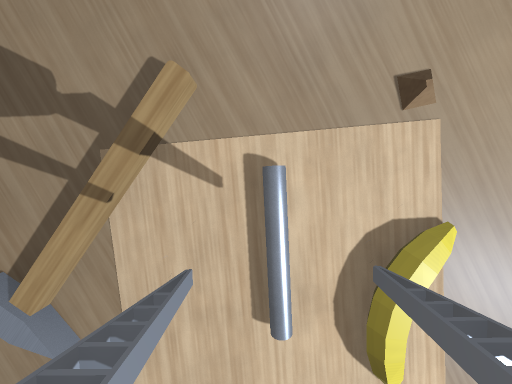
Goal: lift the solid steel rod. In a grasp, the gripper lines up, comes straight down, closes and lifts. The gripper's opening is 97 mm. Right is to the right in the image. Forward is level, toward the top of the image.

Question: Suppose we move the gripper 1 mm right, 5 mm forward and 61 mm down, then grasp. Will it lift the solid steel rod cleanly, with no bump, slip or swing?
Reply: No.

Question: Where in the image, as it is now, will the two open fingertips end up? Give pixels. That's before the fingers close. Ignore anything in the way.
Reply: [216, 236] and [336, 233]

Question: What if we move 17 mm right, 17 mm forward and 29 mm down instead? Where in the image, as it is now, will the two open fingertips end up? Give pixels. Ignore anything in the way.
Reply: [229, 231] and [377, 228]

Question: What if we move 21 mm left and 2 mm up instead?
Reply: [151, 278] and [334, 275]
